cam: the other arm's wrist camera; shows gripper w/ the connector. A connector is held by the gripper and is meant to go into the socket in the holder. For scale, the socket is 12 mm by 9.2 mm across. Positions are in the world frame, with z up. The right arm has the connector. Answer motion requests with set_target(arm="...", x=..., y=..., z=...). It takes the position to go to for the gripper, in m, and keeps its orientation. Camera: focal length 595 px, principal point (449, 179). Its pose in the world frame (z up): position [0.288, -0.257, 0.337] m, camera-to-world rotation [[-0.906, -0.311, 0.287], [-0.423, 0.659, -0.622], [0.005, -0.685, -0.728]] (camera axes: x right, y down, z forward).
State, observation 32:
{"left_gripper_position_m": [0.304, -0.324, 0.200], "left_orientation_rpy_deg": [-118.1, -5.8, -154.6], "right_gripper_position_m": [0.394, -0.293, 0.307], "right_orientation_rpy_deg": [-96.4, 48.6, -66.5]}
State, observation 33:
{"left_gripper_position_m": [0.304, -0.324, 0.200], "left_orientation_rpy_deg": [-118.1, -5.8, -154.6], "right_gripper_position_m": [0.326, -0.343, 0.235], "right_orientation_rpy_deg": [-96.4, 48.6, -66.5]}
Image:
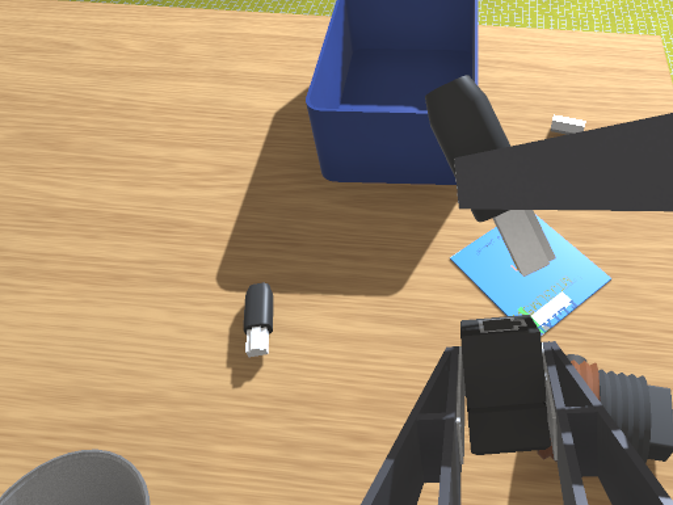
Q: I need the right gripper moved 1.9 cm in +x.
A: set_target(arm="right", x=0.345, y=-0.343, z=0.235)

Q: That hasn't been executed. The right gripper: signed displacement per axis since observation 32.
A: [-0.068, -0.050, -0.072]

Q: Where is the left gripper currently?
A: [0.304, -0.324, 0.200]
